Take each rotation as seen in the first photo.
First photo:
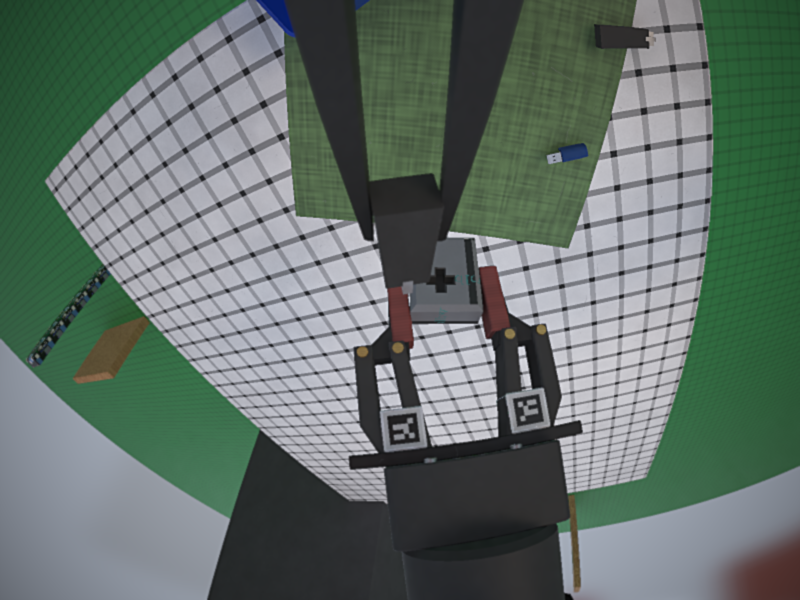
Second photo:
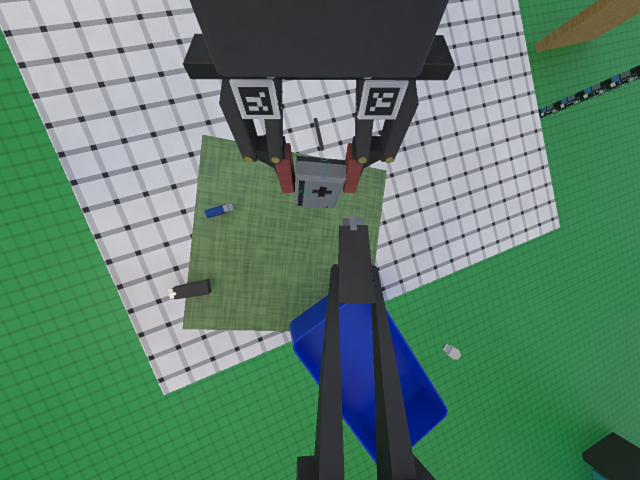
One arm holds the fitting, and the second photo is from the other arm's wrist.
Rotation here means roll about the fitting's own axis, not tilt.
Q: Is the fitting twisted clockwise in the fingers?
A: no

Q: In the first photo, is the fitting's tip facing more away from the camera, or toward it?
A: away

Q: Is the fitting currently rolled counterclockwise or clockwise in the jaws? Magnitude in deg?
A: counterclockwise, 10 deg
